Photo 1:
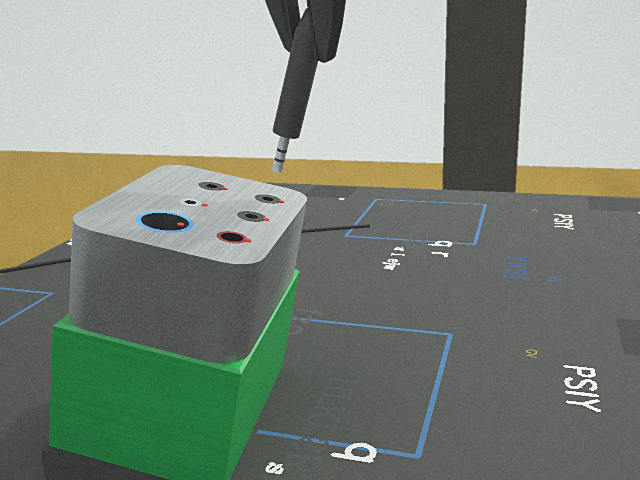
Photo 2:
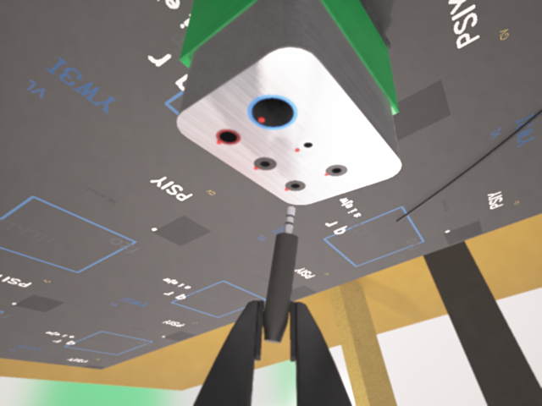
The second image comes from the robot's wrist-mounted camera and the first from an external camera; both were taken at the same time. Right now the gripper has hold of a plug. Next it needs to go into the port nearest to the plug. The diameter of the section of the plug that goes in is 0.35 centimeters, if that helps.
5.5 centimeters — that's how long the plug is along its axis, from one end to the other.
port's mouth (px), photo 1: [268, 199]
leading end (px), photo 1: [276, 171]
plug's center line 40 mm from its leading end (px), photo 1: [304, 57]
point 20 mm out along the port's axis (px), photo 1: [276, 143]
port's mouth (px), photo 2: [295, 185]
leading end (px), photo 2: [291, 207]
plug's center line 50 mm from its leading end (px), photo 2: [274, 328]
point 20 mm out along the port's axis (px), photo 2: [295, 226]
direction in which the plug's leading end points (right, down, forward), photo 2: [0.15, -0.87, 0.48]
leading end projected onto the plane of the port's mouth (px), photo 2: [291, 186]
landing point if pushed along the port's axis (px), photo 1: [272, 200]

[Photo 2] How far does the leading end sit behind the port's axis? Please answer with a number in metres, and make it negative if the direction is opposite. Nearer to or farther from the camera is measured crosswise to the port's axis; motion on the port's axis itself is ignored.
0.0006

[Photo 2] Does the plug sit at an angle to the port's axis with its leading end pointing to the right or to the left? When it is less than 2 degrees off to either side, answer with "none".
right

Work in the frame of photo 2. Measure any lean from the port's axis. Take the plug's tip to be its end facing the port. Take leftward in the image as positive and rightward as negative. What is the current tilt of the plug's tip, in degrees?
-6.4°
